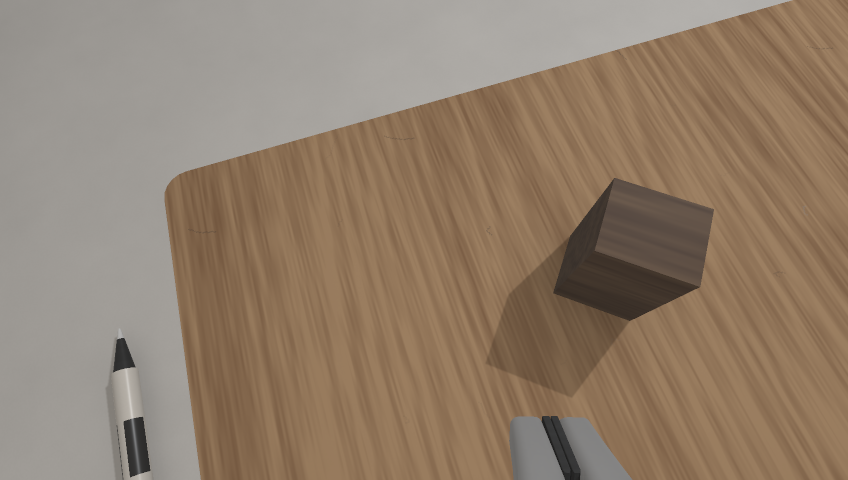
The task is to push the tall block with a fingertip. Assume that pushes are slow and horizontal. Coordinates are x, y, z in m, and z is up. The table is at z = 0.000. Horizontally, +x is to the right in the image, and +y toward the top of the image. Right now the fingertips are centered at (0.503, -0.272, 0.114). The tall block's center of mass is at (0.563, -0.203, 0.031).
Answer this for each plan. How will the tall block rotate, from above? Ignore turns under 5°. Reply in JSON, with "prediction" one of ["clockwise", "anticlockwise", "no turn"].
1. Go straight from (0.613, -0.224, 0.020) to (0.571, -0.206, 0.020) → {"prediction": "no turn"}
